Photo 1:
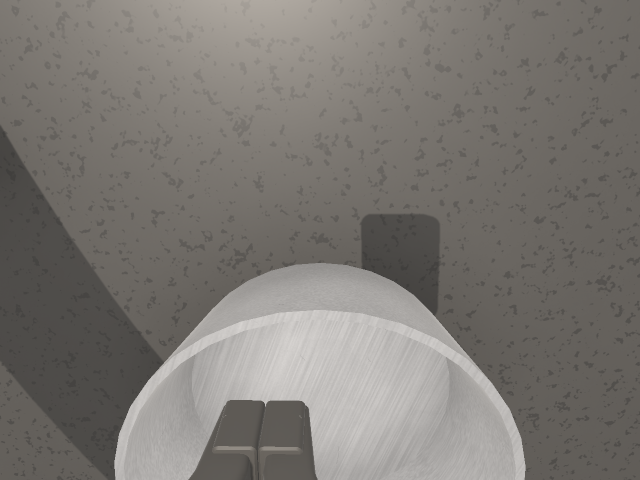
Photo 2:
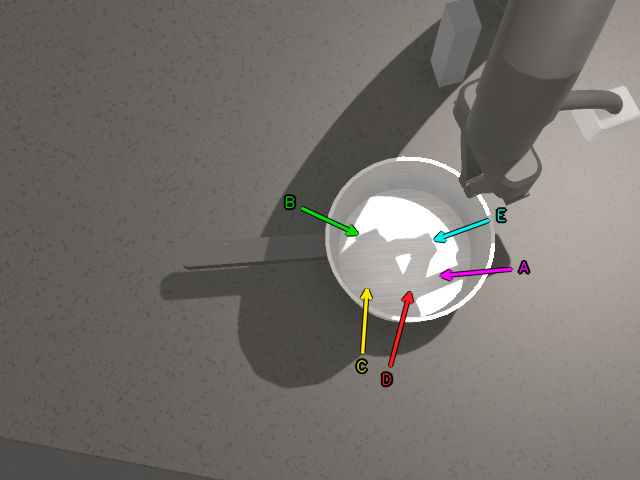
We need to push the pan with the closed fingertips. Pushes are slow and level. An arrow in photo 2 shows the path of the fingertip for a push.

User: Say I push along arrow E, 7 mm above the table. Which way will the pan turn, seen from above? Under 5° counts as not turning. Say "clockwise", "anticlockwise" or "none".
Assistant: none
